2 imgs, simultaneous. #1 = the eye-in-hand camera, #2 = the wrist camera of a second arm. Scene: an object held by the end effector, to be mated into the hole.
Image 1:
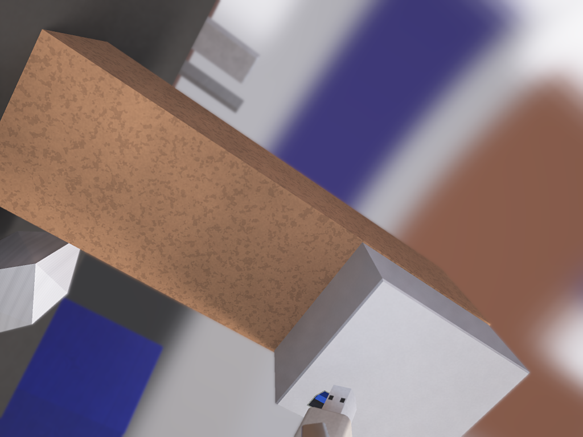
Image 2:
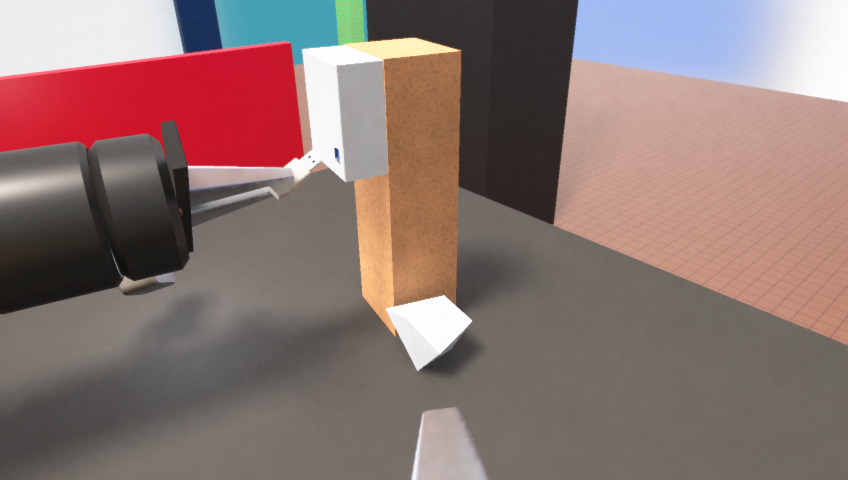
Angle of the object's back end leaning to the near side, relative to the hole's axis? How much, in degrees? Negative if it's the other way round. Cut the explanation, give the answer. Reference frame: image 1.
+8
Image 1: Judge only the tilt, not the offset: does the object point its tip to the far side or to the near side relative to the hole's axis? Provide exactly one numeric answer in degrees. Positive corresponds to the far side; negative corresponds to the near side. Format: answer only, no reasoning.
+8
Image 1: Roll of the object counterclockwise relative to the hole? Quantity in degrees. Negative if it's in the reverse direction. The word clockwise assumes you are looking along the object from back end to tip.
+42
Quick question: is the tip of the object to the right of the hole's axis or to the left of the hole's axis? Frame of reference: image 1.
Right
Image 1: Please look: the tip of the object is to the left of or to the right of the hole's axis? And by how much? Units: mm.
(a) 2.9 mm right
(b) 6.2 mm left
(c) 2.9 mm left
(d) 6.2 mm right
d
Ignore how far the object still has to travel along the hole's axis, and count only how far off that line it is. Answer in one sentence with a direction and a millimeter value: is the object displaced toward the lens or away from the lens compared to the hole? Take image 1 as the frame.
It is displaced 9.2 mm toward the lens.
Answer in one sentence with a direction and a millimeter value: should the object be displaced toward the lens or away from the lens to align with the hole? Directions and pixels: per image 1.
It should be displaced 9.2 mm away from the lens.
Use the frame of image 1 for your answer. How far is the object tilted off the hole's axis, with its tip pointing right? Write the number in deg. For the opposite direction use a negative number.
+27
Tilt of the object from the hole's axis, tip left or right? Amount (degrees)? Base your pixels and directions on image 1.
27 degrees right
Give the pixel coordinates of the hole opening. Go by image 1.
[324, 402]
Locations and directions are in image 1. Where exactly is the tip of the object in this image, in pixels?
[343, 396]
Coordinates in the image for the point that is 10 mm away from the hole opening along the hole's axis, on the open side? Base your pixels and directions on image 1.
[329, 427]
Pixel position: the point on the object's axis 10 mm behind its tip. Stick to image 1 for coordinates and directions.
[332, 420]
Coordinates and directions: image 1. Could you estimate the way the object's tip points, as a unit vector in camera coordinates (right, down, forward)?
[0.42, -0.28, 0.86]
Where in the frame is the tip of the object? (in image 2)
[318, 155]
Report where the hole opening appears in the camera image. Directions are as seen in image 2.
[337, 155]
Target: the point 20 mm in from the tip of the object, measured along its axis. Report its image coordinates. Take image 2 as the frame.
[292, 176]
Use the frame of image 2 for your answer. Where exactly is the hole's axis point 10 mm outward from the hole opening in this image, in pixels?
[320, 158]
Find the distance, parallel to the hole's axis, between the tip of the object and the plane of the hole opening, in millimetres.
7.8 mm
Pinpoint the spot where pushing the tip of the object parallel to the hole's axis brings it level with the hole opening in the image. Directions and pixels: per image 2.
[330, 153]
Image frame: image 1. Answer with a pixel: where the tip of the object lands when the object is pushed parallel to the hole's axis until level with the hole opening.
[339, 377]
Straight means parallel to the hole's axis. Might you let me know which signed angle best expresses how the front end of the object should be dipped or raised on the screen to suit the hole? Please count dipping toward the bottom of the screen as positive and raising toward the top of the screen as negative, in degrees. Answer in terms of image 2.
+27°
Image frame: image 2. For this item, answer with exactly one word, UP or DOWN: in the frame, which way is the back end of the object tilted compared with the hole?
DOWN
